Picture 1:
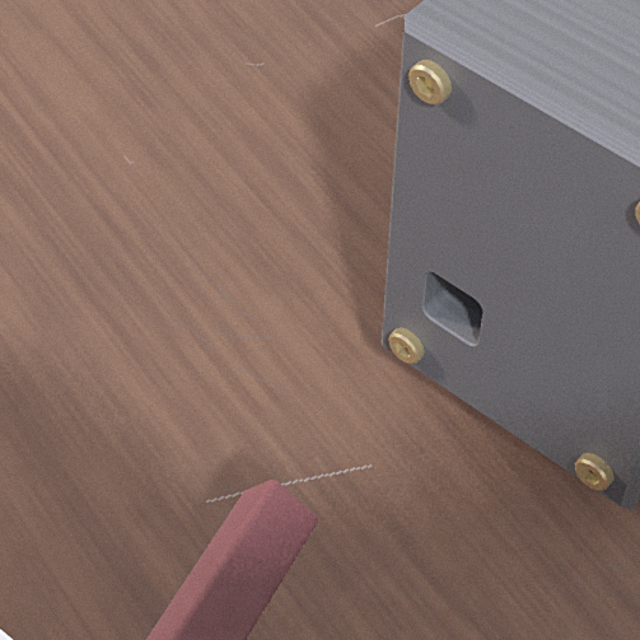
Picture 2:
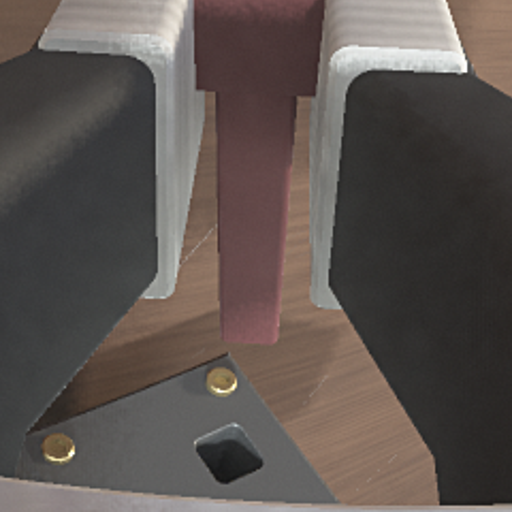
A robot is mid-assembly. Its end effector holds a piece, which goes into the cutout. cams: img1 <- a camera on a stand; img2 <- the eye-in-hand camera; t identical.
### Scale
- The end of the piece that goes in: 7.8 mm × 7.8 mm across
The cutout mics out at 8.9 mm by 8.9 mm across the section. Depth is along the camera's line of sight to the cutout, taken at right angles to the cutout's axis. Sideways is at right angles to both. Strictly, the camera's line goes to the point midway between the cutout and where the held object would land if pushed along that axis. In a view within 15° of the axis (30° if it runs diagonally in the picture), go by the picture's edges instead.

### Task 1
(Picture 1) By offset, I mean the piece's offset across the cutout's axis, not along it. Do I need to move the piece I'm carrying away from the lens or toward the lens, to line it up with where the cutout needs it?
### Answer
I need to move it toward the lens.

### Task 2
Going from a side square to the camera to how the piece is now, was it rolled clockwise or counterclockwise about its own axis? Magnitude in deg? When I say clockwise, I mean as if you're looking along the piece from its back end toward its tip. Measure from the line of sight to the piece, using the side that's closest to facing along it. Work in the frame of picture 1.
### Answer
19.0° clockwise

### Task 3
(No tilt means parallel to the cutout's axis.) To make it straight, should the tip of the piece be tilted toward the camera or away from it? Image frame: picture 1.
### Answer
The tip should be tilted 6.3° toward the camera.

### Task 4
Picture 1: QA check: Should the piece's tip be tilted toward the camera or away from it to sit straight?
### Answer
The tip should be tilted 6.3° toward the camera.

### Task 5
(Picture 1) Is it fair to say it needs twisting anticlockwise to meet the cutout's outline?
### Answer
Yes

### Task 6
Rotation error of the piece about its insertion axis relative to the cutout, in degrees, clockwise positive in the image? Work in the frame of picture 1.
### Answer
+35.8

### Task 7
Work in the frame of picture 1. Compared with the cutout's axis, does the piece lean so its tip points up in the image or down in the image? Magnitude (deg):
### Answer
11.7° up

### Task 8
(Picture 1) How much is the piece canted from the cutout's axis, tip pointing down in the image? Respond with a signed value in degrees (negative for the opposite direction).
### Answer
-11.7

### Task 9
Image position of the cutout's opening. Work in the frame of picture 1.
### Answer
[451, 309]

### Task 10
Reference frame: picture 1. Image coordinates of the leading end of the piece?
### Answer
[280, 506]

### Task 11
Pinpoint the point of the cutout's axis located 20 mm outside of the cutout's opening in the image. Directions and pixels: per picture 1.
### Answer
[351, 405]

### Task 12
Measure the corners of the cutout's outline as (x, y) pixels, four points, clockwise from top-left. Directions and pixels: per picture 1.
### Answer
[426, 269], [482, 305], [476, 348], [422, 313]

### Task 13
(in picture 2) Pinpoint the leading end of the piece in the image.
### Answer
[250, 318]

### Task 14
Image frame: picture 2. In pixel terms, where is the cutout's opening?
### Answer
[229, 453]

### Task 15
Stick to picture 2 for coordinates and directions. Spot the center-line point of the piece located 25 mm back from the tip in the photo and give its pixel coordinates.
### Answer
[253, 217]

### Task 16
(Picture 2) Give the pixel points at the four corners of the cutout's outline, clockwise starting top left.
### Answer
[191, 442], [237, 422], [266, 463], [220, 485]

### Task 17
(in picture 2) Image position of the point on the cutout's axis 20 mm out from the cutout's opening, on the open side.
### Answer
[253, 391]

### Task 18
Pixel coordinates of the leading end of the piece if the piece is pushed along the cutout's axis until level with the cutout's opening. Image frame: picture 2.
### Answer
[208, 436]

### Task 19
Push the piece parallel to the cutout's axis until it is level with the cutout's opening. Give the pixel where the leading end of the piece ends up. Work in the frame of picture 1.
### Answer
[457, 334]

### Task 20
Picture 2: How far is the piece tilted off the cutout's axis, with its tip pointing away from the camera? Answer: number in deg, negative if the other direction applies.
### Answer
+10.8
